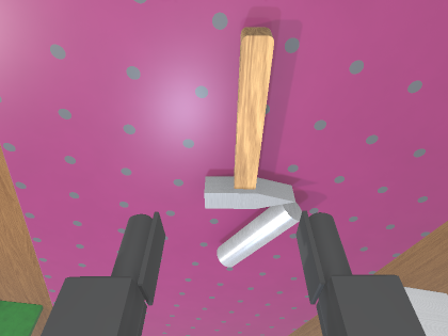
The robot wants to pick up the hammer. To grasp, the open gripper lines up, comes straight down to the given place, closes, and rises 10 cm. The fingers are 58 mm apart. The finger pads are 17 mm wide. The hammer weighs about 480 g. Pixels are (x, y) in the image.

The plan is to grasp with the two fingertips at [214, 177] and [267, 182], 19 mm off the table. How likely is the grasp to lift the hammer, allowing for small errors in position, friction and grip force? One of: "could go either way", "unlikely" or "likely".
could go either way
